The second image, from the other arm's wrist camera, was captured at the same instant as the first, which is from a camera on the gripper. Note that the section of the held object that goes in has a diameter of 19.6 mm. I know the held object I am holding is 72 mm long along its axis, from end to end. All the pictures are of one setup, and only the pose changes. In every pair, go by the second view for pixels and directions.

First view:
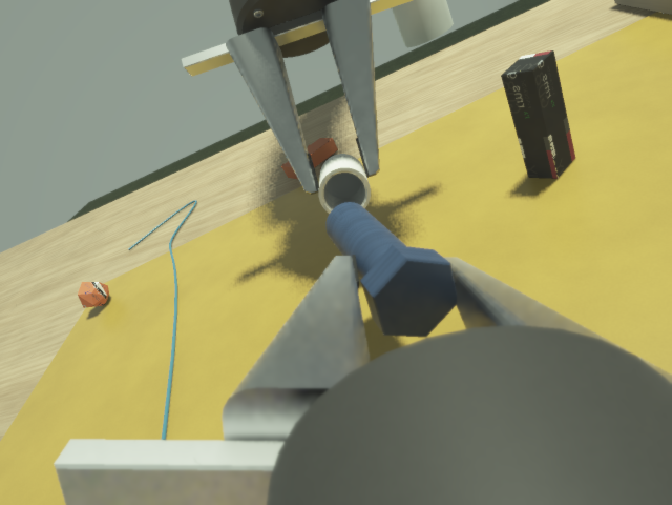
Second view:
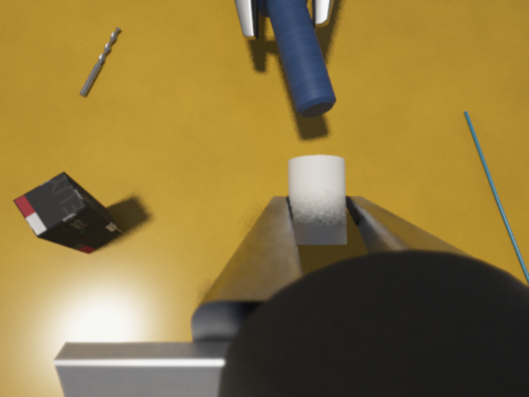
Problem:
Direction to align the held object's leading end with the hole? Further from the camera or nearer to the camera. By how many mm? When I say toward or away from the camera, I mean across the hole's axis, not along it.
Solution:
6 mm nearer
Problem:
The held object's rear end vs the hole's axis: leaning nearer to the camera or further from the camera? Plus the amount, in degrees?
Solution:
3.0° further

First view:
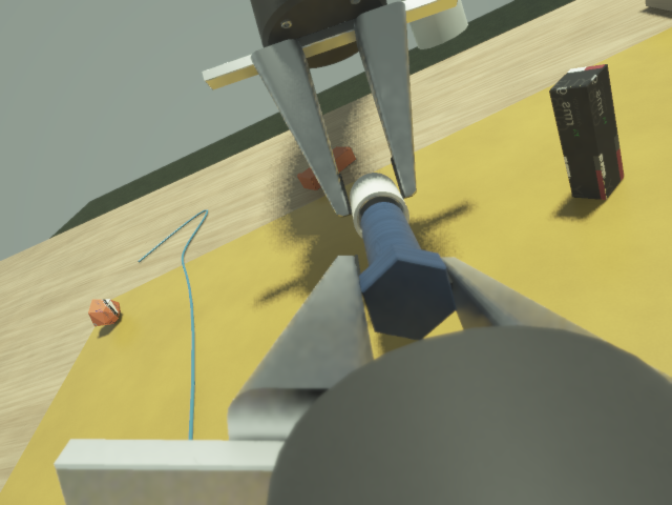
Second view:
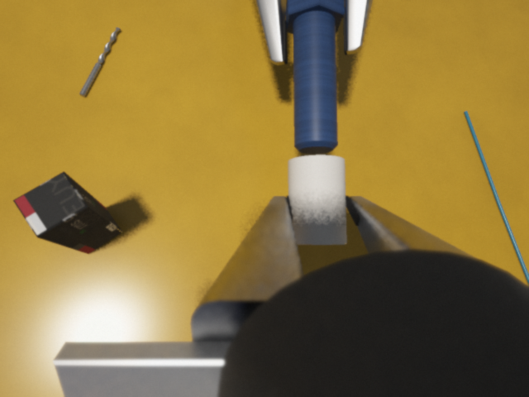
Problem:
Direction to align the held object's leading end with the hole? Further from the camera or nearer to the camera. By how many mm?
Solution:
0 mm
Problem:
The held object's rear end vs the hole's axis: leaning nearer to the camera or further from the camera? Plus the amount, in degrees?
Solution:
0.0°

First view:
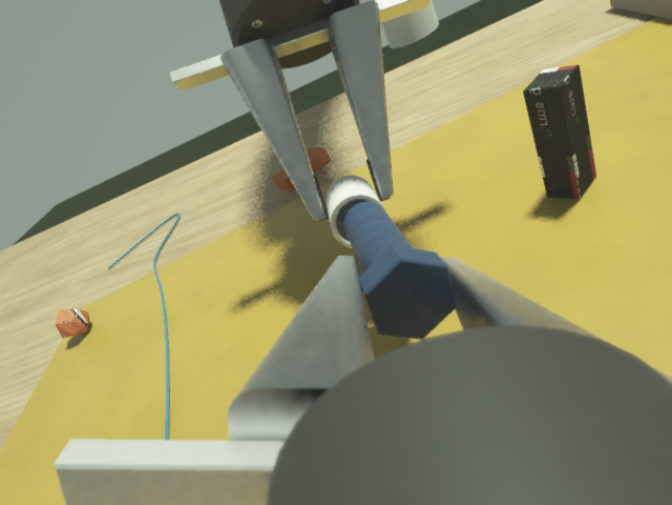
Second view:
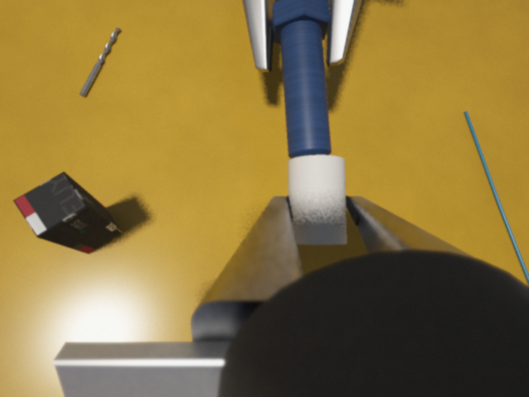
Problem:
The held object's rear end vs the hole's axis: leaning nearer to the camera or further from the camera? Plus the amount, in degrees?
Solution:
0.8° further

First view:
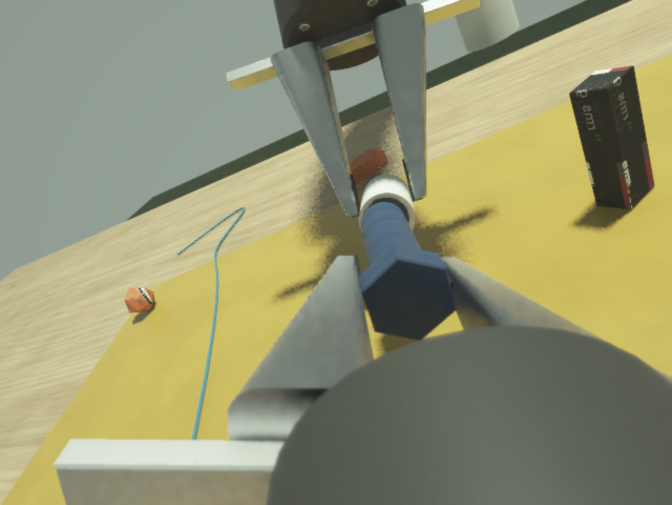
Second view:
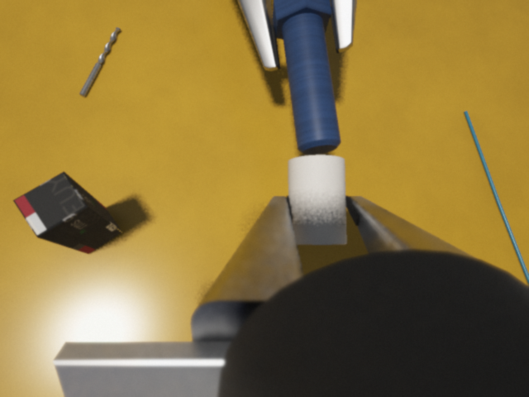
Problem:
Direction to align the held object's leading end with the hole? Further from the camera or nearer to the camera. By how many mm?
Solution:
1 mm further
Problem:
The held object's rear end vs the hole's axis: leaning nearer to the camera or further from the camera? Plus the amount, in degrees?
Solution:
1.4° further
